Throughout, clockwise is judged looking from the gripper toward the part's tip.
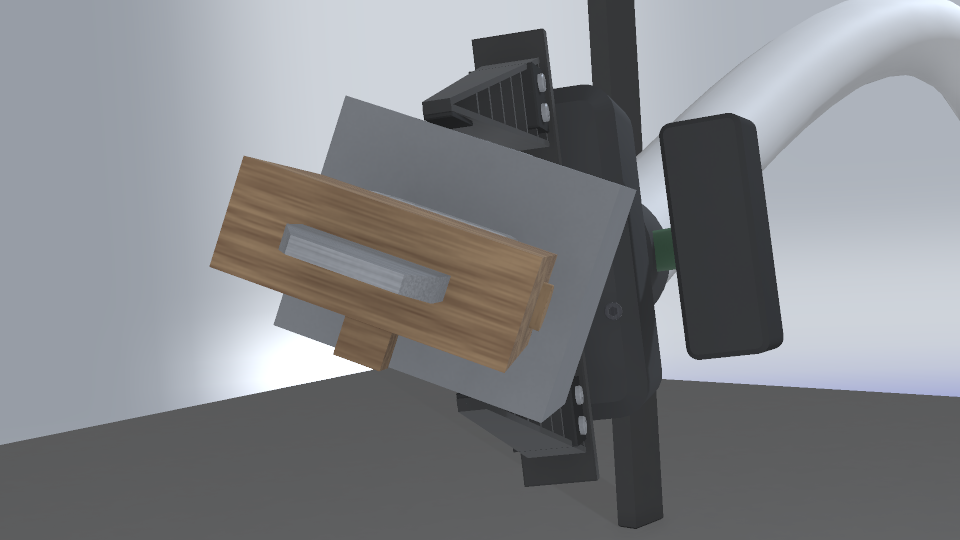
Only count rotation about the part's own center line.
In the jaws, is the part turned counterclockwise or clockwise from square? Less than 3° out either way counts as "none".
Counterclockwise
